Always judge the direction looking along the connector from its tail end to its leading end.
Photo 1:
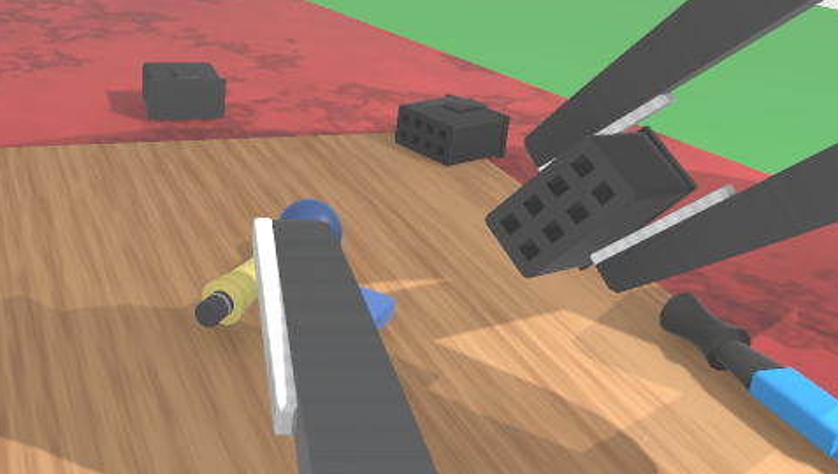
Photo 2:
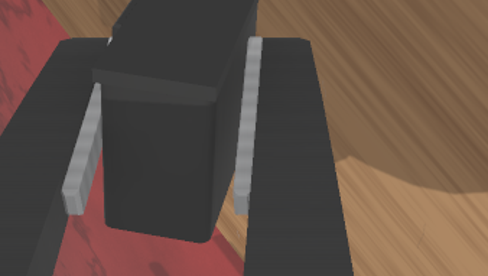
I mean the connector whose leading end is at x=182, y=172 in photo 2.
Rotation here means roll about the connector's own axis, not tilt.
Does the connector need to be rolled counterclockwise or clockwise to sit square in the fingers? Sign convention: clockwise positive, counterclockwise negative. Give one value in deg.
-9
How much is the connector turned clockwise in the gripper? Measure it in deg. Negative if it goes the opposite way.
+9
